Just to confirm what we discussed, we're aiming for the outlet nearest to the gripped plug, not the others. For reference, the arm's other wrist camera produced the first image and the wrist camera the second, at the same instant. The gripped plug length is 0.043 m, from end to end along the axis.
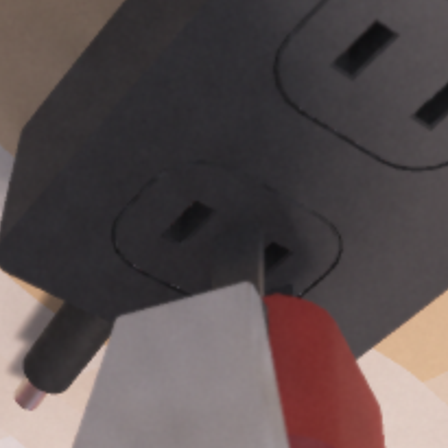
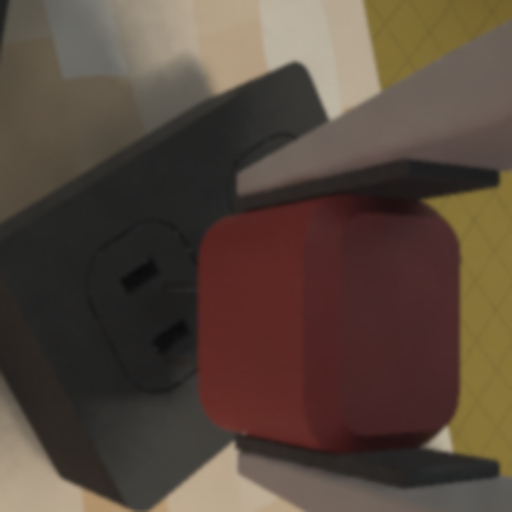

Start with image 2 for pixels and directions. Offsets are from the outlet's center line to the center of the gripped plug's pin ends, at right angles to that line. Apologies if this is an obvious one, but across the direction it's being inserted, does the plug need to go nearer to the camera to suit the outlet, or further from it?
nearer
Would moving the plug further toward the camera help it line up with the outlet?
Yes
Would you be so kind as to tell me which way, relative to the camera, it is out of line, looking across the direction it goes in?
Away from the camera
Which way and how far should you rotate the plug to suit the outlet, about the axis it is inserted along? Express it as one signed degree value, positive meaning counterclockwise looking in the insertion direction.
+31°
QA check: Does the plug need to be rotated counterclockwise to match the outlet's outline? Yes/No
Yes
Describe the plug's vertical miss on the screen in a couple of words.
Too far down
